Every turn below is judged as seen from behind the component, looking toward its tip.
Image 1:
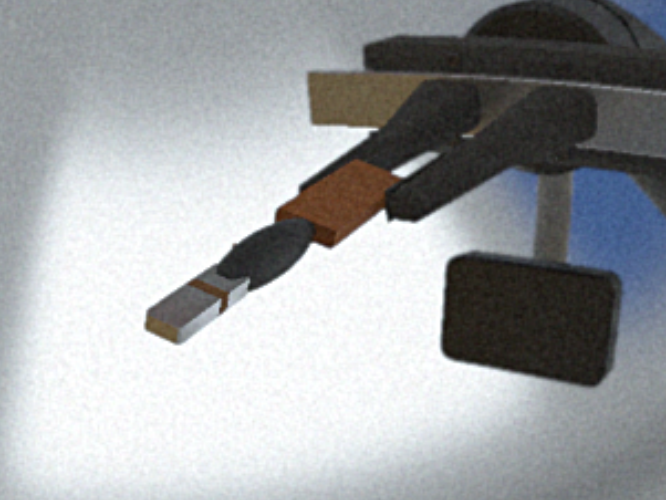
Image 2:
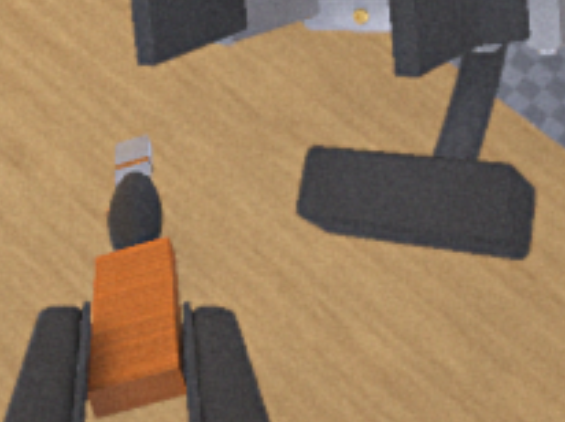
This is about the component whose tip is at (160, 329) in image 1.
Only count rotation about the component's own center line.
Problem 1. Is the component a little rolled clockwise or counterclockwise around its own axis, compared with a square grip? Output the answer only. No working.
Counterclockwise
